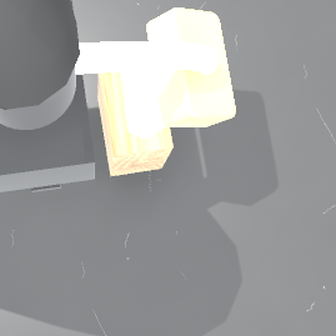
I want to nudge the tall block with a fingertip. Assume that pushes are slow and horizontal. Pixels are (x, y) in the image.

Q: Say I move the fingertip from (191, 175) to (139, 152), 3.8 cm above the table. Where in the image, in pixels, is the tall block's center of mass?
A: (132, 120)

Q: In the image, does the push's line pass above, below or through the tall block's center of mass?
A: Below it

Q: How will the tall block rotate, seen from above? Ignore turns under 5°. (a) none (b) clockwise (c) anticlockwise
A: b
